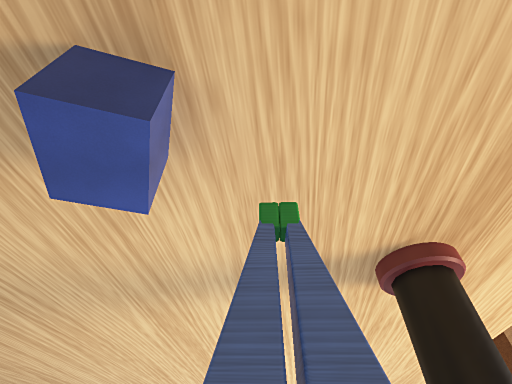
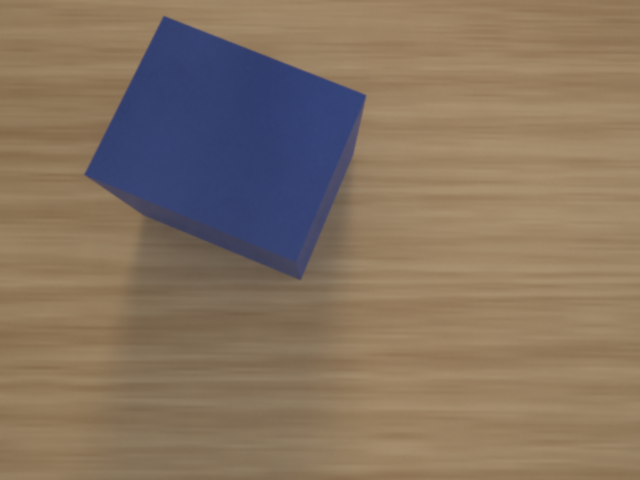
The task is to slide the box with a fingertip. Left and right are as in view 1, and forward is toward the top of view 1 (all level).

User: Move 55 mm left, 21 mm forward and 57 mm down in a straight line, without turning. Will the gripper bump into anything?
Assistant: Yes
